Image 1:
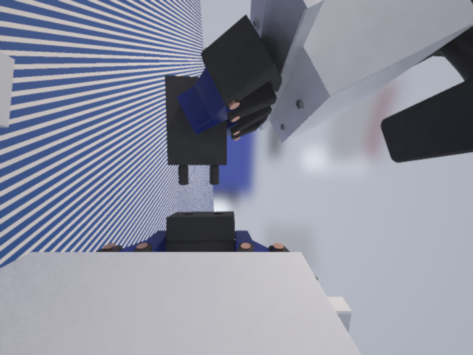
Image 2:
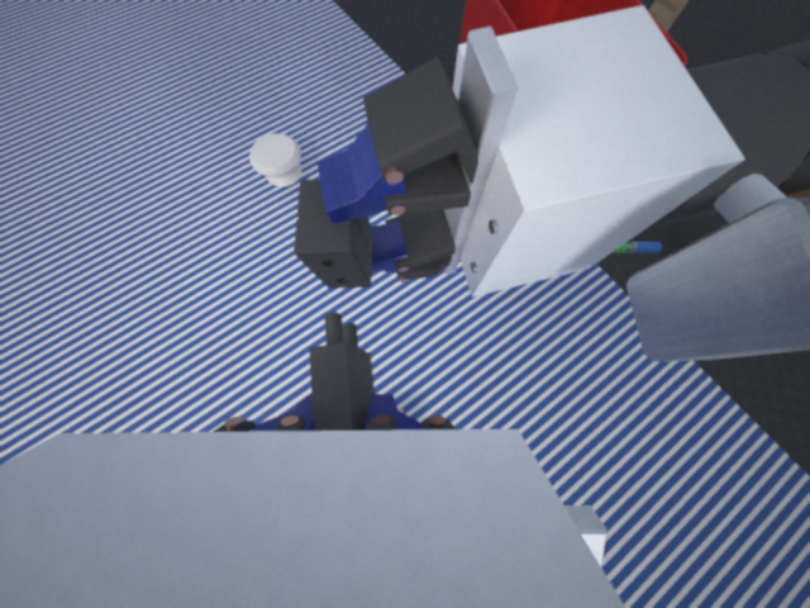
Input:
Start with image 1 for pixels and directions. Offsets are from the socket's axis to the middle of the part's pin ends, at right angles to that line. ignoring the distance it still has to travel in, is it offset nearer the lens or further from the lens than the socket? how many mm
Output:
nearer the lens, 1.3 mm
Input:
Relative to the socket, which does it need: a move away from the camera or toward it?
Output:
away
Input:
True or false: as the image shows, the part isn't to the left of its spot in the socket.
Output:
False
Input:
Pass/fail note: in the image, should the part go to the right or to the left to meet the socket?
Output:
To the right
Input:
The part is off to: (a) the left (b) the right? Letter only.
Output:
a
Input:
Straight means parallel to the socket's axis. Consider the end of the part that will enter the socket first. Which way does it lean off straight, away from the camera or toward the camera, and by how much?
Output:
Away from the camera, 7°
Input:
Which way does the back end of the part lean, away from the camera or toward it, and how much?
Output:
Toward the camera, 7 degrees.
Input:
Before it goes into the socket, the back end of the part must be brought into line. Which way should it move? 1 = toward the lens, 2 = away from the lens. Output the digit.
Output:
2
